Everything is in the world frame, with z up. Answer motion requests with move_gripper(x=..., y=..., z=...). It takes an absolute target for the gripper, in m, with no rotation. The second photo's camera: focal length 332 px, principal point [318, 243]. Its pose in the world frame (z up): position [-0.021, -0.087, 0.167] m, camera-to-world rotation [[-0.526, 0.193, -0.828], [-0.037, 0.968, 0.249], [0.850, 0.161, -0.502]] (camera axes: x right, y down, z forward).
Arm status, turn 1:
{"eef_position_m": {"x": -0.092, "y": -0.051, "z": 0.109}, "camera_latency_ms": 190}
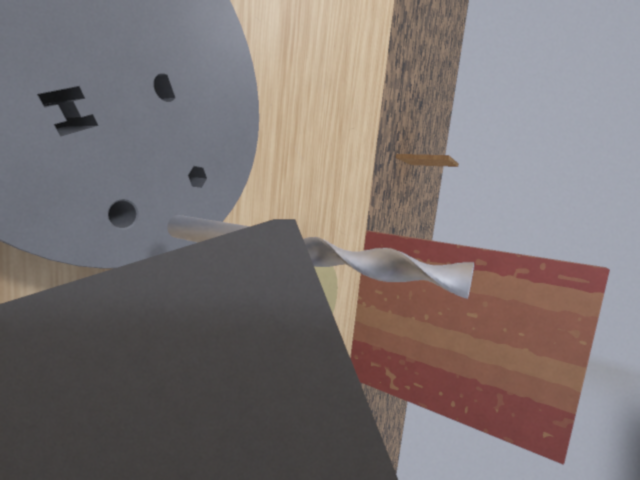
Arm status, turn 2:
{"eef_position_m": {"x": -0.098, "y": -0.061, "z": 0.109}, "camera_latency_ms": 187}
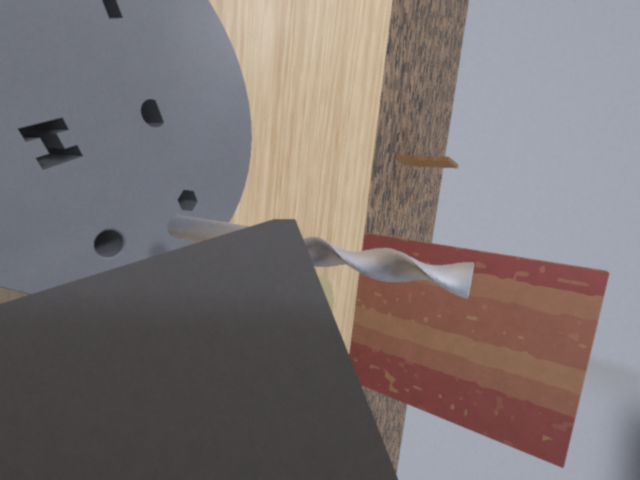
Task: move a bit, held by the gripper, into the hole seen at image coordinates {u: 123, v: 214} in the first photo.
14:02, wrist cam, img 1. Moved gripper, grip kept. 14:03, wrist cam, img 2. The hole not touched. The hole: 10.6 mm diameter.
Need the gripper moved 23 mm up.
move_gripper(x=-0.098, y=-0.061, z=0.132)

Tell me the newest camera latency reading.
187 ms
